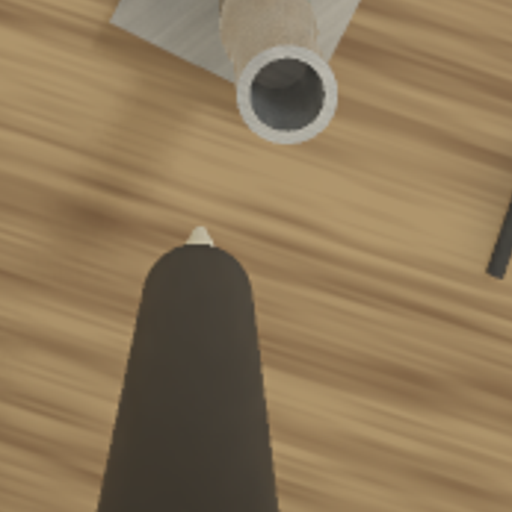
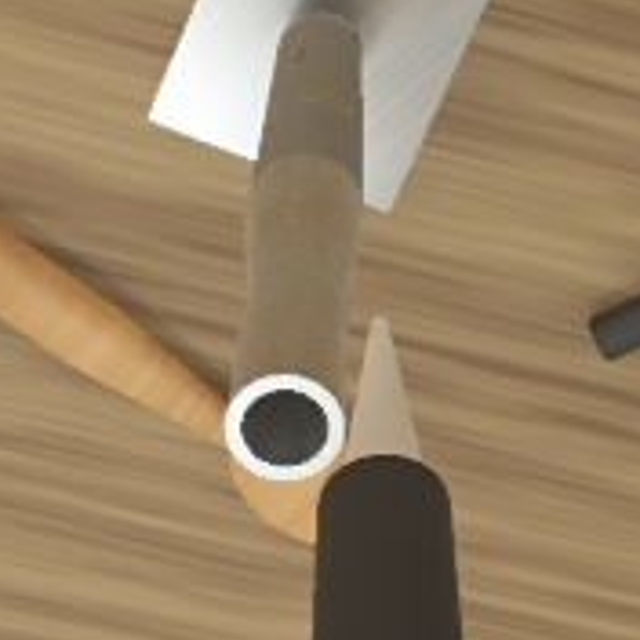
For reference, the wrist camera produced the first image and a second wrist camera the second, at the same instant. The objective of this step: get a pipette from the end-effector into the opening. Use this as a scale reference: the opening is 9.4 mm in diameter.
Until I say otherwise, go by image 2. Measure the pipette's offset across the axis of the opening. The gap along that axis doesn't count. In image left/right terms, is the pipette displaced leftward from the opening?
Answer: No
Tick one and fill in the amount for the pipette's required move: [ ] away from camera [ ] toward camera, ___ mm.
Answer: Away from camera, 16.3 mm
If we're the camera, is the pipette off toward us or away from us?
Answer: toward us
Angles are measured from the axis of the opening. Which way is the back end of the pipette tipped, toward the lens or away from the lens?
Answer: Away from the lens
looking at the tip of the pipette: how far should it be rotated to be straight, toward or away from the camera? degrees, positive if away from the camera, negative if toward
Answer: +5°
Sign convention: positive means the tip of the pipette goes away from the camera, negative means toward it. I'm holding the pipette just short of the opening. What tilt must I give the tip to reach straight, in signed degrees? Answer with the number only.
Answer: 5
